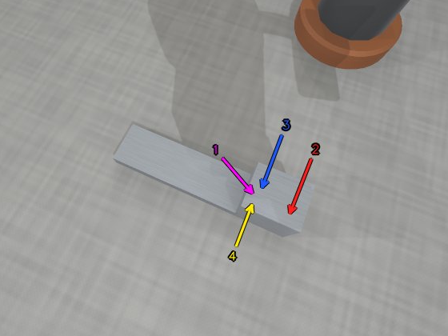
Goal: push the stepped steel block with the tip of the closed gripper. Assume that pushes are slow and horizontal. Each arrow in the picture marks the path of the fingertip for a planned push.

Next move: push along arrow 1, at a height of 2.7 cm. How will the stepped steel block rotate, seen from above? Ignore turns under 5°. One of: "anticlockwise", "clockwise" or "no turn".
no turn
